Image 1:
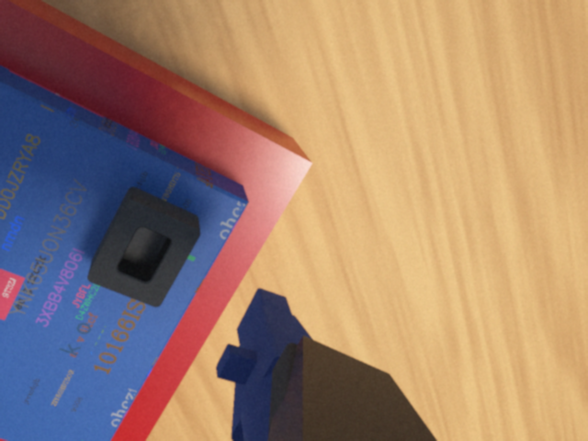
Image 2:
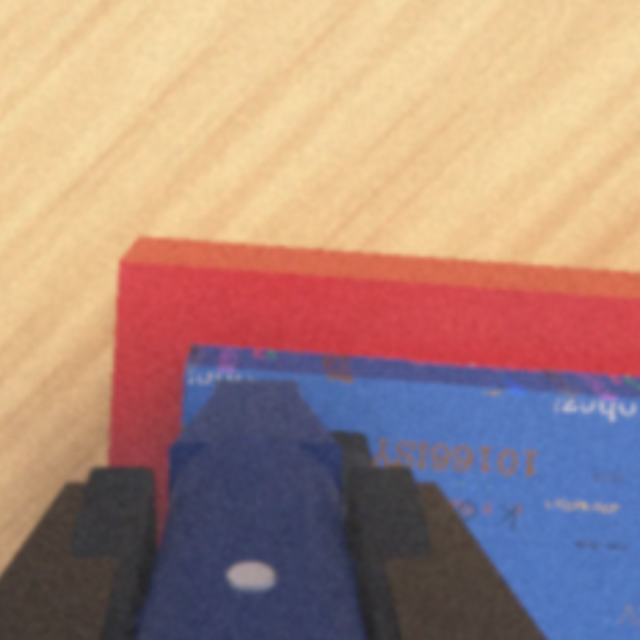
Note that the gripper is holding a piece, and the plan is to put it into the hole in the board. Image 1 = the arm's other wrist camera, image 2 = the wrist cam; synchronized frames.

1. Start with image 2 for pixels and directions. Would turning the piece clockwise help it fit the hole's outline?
Yes.

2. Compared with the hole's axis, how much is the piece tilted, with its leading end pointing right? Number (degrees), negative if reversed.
0

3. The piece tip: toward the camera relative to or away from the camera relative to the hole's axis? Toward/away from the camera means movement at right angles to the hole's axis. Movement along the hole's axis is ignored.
Toward

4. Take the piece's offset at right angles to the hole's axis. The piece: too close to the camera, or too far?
Too close

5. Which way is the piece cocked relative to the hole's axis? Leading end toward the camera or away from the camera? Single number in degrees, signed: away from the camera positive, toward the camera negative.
0
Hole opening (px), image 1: (144,255)
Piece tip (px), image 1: (261,312)
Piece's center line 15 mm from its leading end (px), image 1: (272,356)
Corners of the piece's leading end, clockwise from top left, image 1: (258,287), (285,296), (264,337), (236,328)
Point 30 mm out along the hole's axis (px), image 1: (137,328)
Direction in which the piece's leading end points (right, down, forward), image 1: [-0.19, -0.38, 0.90]
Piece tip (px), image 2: (257,402)
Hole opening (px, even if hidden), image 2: (297,504)
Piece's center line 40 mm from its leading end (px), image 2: (253,558)
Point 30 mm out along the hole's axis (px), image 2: (304,614)
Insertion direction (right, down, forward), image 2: [0.02, -0.11, 0.99]
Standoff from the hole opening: 20.5 mm
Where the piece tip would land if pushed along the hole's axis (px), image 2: (258,356)
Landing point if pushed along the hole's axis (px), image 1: (248,267)
